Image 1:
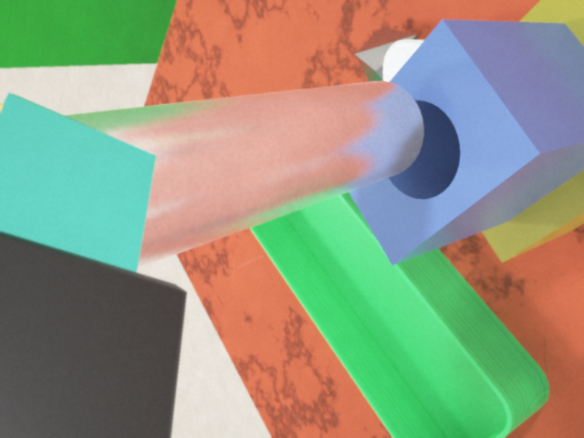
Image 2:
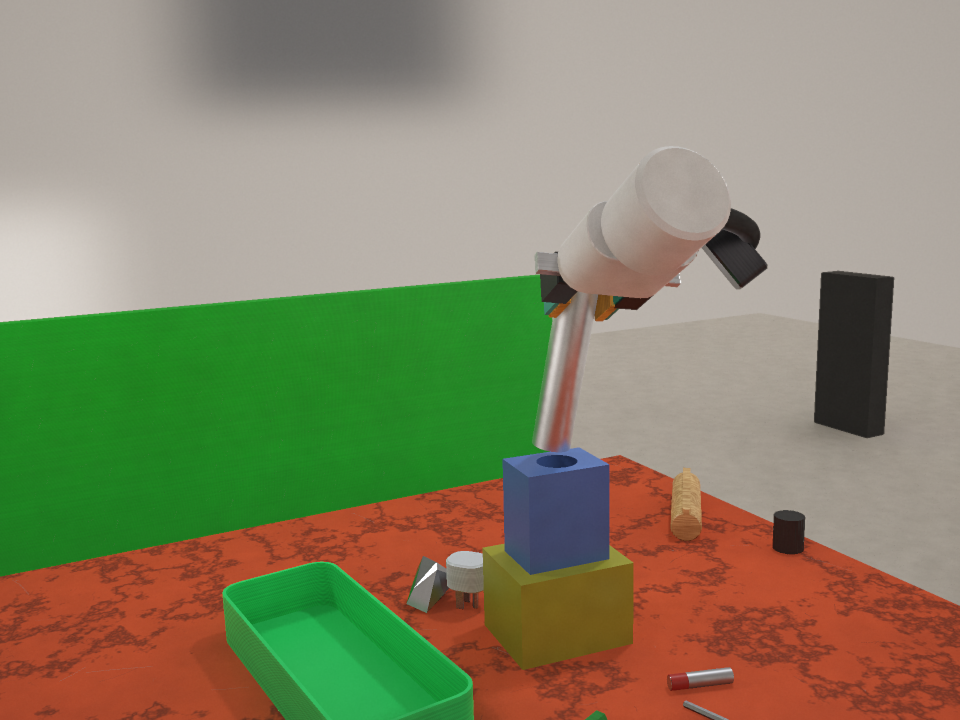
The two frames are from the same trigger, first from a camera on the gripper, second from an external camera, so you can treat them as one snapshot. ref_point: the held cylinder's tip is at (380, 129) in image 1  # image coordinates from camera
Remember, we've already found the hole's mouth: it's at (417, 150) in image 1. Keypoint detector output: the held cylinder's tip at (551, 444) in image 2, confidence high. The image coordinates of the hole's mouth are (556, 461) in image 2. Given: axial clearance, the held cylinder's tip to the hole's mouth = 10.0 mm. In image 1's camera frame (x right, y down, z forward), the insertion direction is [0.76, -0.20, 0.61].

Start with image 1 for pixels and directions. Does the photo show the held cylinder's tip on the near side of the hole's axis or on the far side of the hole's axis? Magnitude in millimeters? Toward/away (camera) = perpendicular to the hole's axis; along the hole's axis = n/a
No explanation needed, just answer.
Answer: far side, 4.6 mm
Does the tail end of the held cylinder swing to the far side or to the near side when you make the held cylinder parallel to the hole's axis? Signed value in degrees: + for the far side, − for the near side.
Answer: 10
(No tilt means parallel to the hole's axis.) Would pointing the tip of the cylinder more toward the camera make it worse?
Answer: No
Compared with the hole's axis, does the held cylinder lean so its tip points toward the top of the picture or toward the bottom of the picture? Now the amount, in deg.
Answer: up, 3°
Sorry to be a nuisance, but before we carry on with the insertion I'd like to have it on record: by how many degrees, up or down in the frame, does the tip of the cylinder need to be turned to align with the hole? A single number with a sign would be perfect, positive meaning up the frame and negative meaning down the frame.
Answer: -3°
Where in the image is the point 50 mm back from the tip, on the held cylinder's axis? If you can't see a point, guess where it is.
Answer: (268, 155)
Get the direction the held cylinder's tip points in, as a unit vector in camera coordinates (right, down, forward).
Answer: [0.63, -0.24, 0.74]
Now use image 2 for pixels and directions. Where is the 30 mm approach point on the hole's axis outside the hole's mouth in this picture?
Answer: (556, 421)
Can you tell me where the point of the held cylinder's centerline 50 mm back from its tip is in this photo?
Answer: (562, 380)
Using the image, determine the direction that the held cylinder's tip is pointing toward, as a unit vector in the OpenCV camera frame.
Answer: [-0.14, 0.95, 0.27]
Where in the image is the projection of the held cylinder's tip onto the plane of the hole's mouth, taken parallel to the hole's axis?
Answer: (551, 457)
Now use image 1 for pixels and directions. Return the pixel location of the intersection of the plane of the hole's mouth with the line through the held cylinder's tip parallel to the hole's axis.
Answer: (401, 126)
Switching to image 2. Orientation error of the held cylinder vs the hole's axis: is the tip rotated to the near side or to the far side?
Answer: far side
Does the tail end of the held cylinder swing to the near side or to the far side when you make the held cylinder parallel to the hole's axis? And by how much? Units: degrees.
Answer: far side, 3°
